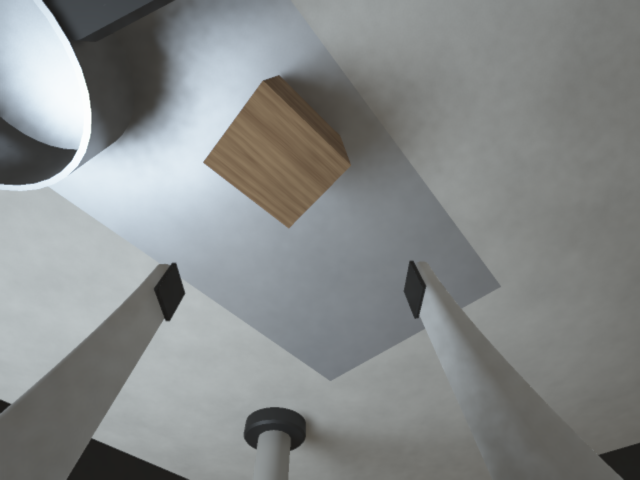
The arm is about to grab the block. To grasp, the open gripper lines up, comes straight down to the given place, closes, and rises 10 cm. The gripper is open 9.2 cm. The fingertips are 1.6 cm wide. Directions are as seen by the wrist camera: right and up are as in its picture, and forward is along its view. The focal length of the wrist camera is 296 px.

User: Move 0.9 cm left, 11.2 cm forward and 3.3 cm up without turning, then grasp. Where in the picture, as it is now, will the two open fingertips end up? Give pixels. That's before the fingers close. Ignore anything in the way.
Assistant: [236, 217] and [353, 217]

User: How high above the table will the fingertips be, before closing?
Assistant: 3.1 cm

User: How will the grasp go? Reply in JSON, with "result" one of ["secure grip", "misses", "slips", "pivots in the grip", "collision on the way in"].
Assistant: {"result": "misses"}
